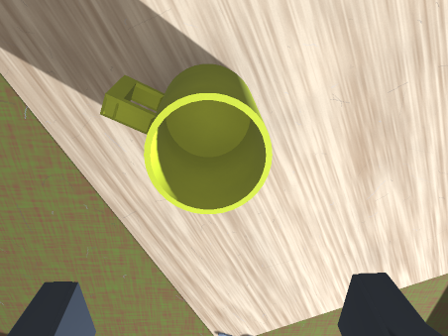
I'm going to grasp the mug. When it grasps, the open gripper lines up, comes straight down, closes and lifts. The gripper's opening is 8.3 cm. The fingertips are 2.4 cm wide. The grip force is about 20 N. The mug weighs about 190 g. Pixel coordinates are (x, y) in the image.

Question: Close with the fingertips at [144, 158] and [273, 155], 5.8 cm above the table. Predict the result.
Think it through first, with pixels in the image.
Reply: Way in: clear.
The fingers overlap it by 2.7 cm from their tips.
Width at the pads: 7.0 cm
Once gripped, the pads press on it head-on.
Weight: about 190 g
Center of mass: [199, 127], 1.3 cm horizontally from the middle of where it's gripped
The pads can hold that.
Answer: It's held firmly, and lifts cleanly.
